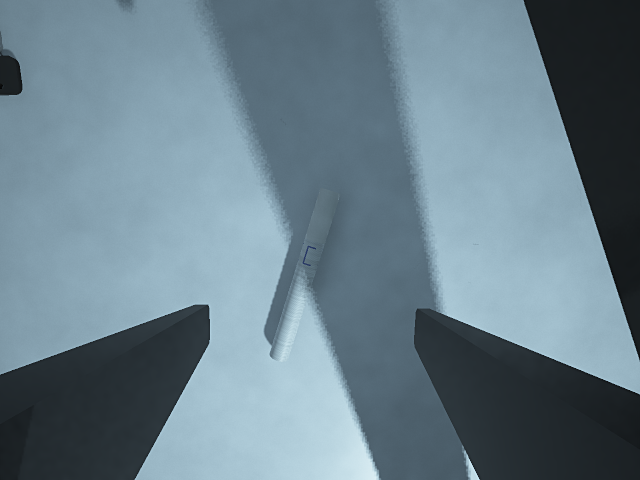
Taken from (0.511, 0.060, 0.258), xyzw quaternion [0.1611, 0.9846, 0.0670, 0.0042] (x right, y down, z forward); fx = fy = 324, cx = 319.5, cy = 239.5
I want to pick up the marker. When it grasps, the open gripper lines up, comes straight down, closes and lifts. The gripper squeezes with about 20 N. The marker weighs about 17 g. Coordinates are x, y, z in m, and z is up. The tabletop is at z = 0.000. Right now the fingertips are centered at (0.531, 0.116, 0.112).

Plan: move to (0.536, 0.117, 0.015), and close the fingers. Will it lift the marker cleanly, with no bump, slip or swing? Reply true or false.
false

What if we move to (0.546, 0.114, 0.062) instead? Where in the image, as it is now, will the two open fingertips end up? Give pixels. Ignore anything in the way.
(211, 295) and (366, 298)

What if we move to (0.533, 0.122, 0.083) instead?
(227, 313) and (399, 316)

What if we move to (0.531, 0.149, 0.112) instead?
(233, 383) and (433, 386)

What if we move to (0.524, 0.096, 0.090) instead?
(222, 267) and (405, 271)

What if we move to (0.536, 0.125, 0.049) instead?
(237, 299) and (383, 302)

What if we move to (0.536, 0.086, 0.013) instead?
(231, 238) and (358, 240)

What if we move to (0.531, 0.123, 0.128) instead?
(203, 352) and (430, 355)
